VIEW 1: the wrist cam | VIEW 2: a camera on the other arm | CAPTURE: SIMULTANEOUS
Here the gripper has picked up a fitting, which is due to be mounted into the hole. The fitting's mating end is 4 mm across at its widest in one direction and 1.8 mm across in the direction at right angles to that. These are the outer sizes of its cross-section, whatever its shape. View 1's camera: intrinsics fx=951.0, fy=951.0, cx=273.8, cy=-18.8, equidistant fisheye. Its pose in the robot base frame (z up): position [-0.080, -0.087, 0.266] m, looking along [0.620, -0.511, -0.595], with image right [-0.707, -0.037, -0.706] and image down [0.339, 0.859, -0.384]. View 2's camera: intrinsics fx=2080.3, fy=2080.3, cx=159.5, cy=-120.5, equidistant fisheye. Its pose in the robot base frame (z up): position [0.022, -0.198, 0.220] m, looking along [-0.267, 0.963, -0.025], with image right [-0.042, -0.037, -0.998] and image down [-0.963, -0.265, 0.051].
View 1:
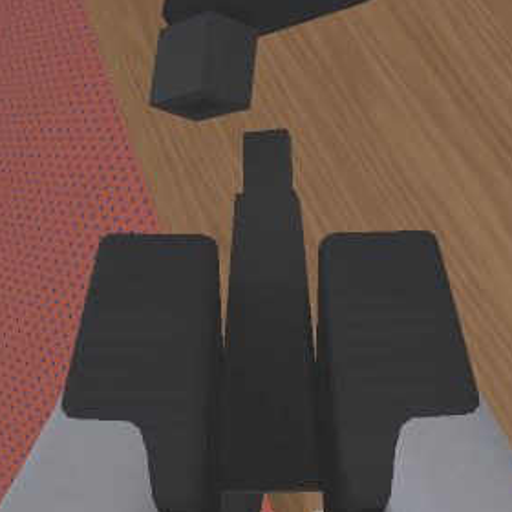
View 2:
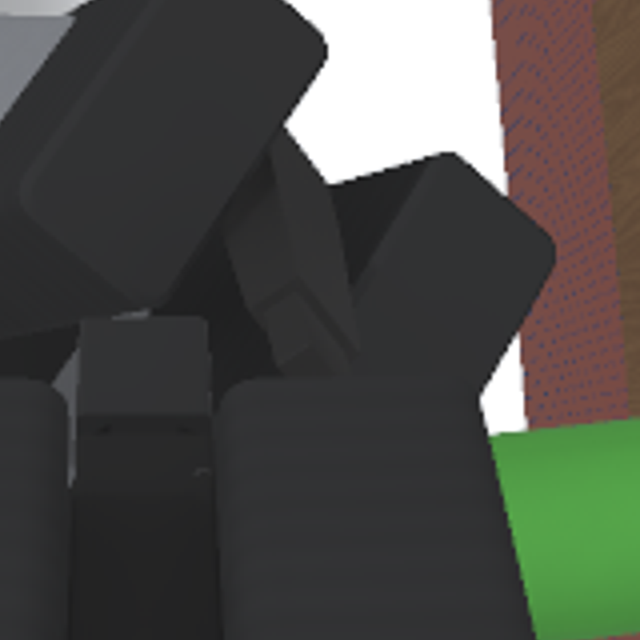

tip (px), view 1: [267, 134]
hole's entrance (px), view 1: [198, 106]
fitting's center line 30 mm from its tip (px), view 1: [271, 476]
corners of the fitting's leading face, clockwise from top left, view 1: [242, 132], [287, 127], [291, 136], [247, 140]
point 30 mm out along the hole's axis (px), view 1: [156, 465]
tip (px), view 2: [318, 387]
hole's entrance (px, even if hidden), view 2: [143, 389]
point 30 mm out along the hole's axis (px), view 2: [142, 75]
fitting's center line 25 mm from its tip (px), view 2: [269, 194]
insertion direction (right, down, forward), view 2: [0.01, 0.37, -0.93]
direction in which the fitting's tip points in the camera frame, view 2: [0.04, 0.19, -0.98]
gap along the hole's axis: 0.5 mm
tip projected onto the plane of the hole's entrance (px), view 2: [319, 393]
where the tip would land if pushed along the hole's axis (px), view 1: [267, 129]
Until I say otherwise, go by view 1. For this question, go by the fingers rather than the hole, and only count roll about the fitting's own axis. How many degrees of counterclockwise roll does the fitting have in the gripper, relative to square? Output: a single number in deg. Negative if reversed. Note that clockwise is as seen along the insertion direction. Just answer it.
12
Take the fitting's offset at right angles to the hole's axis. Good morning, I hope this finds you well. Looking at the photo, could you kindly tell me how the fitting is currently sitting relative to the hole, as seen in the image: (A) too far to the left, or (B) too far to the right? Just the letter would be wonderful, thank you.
B
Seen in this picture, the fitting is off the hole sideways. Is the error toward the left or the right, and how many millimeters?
Toward the right, 6.2 mm
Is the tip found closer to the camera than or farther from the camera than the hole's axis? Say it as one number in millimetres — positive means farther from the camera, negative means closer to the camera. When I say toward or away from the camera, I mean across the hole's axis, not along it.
4.5
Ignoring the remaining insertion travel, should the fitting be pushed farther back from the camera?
No.
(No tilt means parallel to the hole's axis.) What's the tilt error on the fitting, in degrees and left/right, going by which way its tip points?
5° left
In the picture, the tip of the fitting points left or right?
left
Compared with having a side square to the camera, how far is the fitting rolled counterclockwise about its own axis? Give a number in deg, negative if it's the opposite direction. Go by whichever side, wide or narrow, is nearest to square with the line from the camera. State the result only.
12
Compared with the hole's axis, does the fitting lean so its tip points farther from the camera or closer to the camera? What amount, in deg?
farther, 9 degrees
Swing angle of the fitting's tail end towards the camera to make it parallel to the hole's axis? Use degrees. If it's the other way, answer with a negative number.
-9
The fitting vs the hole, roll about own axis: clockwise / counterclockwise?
clockwise
